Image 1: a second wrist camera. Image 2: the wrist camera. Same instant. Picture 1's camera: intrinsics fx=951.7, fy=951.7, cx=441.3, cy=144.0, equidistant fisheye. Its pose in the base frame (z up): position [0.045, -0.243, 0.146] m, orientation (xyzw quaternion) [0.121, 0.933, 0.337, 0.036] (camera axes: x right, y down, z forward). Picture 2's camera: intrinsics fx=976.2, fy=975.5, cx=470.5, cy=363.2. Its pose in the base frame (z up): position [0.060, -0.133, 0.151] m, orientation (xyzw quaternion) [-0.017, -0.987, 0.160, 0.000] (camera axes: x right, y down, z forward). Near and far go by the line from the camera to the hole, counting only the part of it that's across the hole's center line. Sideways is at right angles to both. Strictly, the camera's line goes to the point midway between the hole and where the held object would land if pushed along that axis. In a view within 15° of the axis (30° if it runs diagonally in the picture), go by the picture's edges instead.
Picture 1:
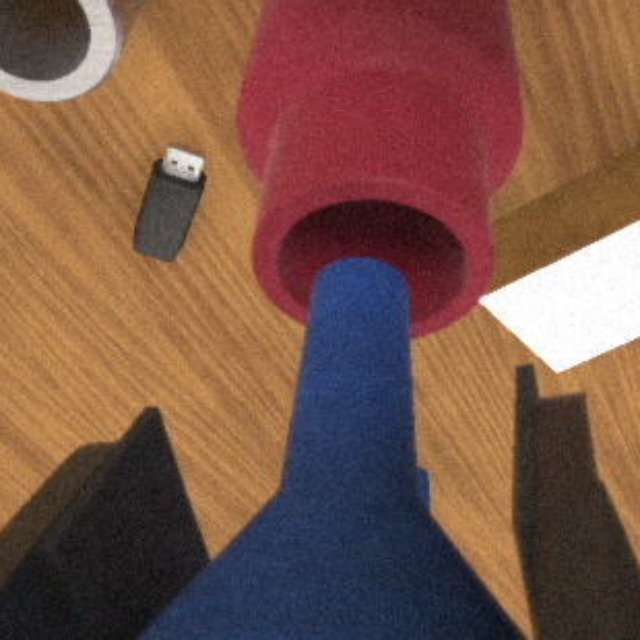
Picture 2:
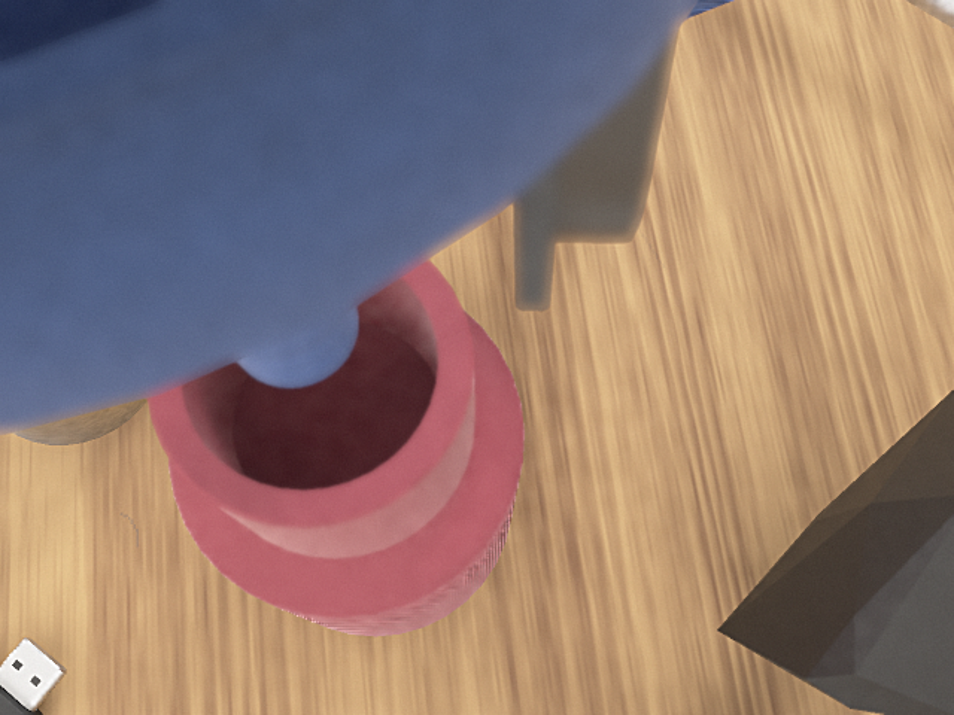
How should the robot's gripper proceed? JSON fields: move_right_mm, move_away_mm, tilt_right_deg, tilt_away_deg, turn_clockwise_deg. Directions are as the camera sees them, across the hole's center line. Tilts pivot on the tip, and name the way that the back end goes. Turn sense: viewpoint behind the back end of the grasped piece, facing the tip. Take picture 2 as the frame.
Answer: {"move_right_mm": -0.2, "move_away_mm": -1.9, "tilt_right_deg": 0, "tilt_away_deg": 0, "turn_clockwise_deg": 0}
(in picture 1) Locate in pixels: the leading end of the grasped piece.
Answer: (360, 290)
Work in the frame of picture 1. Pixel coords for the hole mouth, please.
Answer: (371, 269)
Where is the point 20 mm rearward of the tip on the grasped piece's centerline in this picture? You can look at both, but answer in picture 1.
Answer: (352, 432)
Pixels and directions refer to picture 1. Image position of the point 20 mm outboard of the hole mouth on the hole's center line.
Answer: (365, 403)
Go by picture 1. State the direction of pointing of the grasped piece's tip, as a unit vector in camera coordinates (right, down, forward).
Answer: [-0.01, -0.64, 0.77]
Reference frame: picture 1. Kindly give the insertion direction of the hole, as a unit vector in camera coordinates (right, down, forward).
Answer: [-0.01, -0.64, 0.77]
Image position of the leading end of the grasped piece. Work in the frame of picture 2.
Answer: (293, 325)
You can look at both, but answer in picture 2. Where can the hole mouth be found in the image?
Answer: (309, 363)
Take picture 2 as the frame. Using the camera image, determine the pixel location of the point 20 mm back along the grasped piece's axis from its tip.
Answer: (241, 221)
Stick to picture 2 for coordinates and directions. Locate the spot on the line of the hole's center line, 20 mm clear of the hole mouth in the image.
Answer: (264, 275)
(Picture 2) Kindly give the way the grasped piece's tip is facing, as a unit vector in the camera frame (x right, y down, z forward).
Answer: [0.01, 0.32, 0.95]
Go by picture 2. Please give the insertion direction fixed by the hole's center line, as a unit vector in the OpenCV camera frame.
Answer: [0.01, 0.32, 0.95]
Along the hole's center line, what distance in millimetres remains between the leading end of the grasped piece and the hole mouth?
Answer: 4.9 mm
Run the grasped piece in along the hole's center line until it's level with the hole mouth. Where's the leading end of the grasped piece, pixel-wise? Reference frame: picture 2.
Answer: (302, 344)
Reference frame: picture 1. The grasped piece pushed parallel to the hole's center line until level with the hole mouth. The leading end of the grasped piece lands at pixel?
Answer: (362, 260)
